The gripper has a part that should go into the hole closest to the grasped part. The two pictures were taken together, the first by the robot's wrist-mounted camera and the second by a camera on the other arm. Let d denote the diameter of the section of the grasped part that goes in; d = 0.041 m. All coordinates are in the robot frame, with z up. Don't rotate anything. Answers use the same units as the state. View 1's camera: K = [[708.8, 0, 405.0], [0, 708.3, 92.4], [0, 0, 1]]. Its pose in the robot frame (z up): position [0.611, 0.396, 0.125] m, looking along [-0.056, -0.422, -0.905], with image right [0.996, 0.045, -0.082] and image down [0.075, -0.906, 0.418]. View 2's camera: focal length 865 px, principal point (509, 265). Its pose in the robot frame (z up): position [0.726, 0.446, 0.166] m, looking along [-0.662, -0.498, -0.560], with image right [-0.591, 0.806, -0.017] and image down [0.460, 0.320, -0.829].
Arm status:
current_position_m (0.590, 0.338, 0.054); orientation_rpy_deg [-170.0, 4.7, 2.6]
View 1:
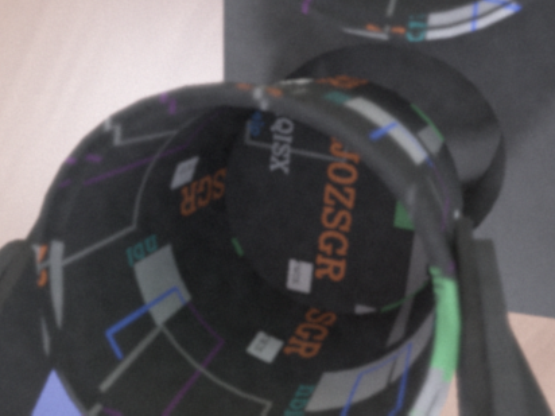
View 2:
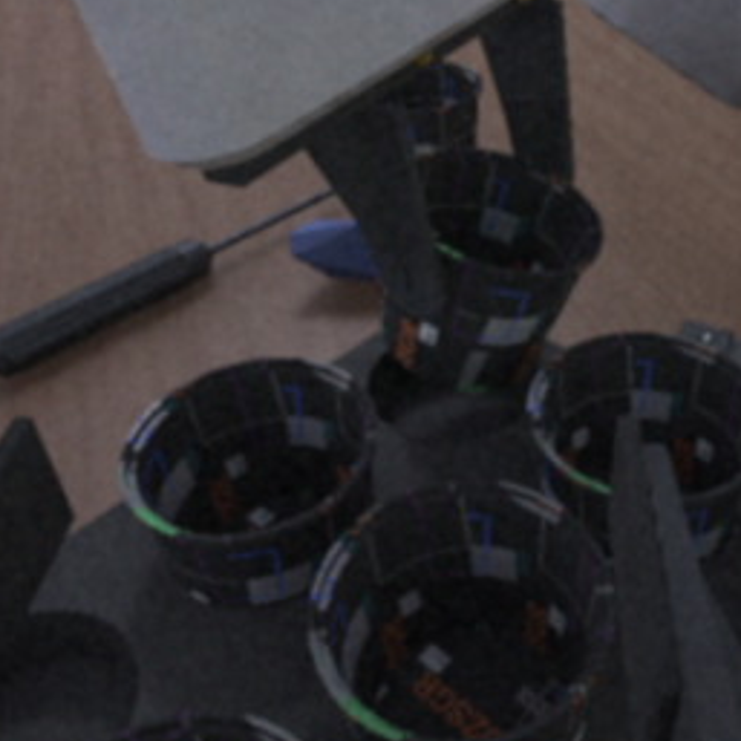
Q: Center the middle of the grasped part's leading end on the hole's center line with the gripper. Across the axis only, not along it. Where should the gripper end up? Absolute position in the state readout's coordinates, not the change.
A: (0.596, 0.339, 0.054)

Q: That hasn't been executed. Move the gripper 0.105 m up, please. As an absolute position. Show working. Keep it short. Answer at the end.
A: Now at (0.590, 0.338, 0.054)
Move by (0.000, 0.000, 0.105)
x: 0.590 + 0.000 = 0.590
y: 0.338 + 0.000 = 0.338
z: 0.054 + 0.105 = 0.159
So: (0.590, 0.338, 0.159)
